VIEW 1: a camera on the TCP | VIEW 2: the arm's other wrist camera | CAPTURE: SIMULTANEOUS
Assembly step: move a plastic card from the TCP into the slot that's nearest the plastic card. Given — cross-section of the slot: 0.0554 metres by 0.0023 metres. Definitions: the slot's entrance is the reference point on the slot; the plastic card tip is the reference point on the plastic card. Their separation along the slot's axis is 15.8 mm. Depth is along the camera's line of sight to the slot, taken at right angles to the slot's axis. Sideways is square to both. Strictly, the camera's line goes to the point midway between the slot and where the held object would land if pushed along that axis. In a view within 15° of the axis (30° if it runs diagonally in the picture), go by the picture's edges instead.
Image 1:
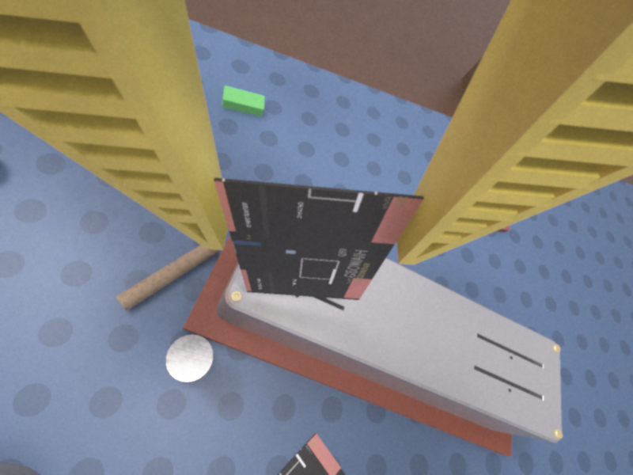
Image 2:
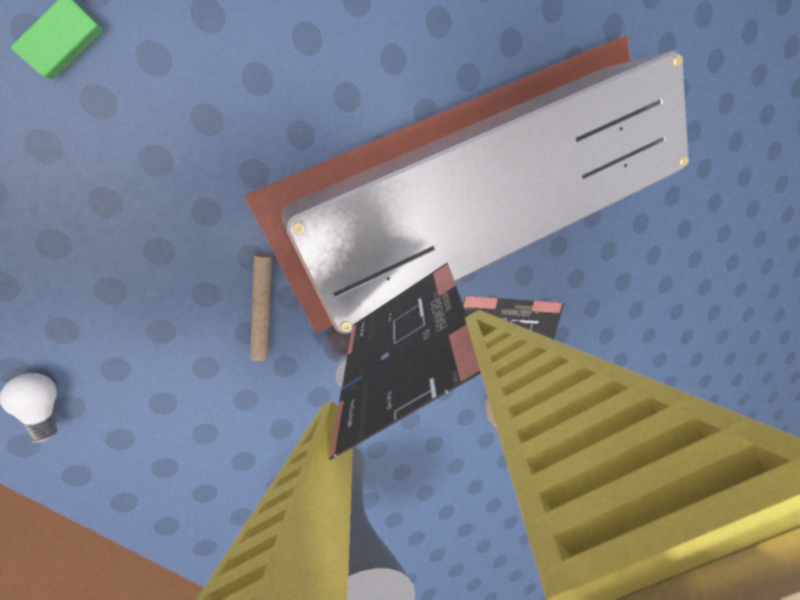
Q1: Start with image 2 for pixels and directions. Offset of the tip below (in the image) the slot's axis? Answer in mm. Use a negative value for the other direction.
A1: 7.4

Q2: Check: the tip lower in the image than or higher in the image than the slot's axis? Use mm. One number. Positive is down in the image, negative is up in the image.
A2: 7.4

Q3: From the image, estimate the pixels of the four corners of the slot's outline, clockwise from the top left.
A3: (333, 293), (433, 246), (434, 250), (335, 297)

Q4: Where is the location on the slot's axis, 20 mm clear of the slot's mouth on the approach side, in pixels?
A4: (397, 282)

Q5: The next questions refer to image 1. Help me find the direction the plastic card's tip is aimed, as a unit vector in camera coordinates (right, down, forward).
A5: [-0.08, 0.47, 0.88]

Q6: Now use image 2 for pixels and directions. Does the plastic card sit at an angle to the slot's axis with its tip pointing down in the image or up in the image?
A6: Up

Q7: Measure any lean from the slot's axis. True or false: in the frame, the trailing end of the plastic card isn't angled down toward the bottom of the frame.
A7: False

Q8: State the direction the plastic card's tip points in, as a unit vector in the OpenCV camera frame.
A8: [-0.02, -0.41, 0.91]

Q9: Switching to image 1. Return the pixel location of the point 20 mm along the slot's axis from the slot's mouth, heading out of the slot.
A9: (312, 279)

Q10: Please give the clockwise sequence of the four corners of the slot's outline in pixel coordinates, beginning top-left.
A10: (253, 265), (344, 306), (343, 310), (251, 269)

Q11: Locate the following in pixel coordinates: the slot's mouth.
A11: (299, 288)

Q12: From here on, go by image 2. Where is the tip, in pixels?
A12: (399, 294)

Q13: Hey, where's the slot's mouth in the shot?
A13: (385, 271)

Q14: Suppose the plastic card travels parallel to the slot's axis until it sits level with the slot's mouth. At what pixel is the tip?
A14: (389, 285)

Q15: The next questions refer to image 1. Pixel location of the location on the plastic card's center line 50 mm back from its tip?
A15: (310, 249)

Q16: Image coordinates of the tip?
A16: (303, 295)

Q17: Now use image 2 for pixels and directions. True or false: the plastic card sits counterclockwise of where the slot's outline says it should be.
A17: True.

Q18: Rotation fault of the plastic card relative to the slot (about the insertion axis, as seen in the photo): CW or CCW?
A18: CCW

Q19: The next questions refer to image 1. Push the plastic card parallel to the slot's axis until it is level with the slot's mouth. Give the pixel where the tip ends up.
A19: (293, 301)

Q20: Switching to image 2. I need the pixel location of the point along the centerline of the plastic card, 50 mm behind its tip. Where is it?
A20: (401, 350)
